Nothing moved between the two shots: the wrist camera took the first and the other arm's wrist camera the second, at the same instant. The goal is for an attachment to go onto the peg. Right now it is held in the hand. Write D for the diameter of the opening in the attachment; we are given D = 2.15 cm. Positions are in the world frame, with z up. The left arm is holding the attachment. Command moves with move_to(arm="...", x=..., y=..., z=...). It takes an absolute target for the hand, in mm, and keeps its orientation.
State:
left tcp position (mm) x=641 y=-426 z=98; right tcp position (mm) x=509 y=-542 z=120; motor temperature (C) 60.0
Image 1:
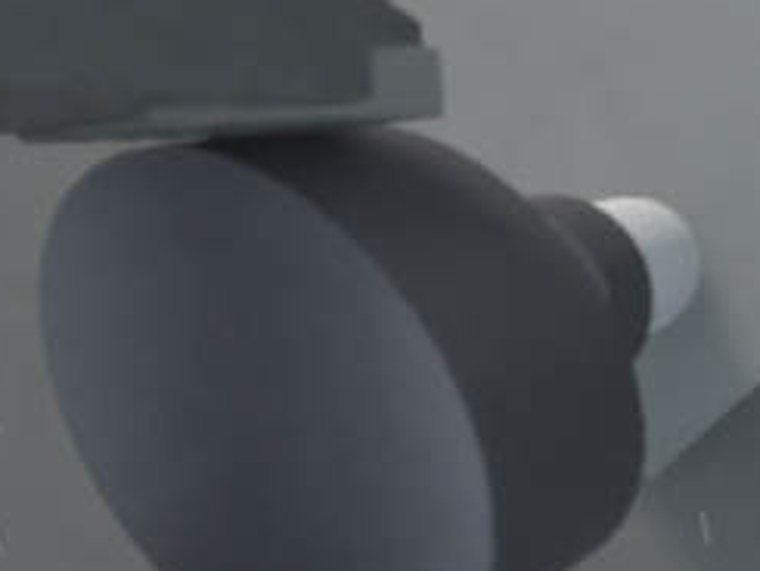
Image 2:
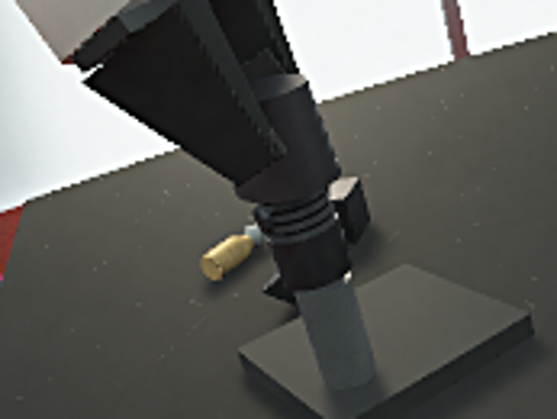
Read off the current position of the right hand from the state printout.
x=509 y=-542 z=120
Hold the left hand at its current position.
move_to(arm="left", x=641, y=-426, z=98)
